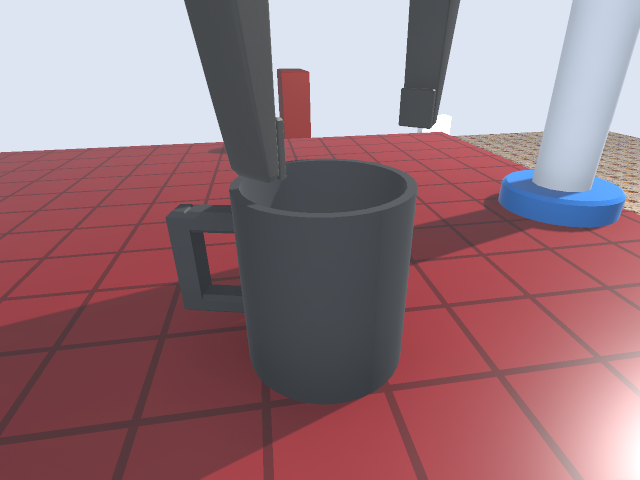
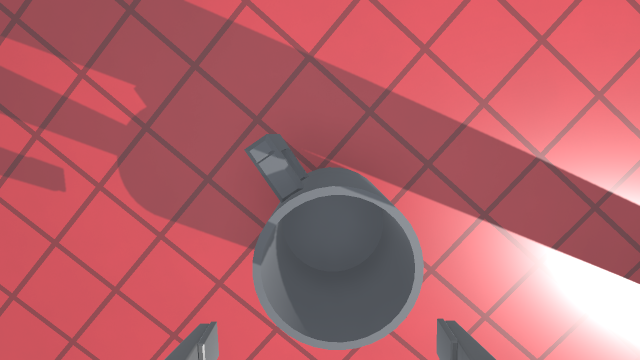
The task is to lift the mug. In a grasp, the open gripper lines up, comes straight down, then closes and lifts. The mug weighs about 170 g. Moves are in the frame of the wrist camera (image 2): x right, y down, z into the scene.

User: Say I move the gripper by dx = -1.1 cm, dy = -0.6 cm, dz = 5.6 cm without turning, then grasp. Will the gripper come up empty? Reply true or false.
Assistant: true

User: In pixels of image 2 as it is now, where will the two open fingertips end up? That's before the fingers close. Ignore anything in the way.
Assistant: (228, 277) and (378, 275)

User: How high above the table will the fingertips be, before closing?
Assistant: 3.9 cm
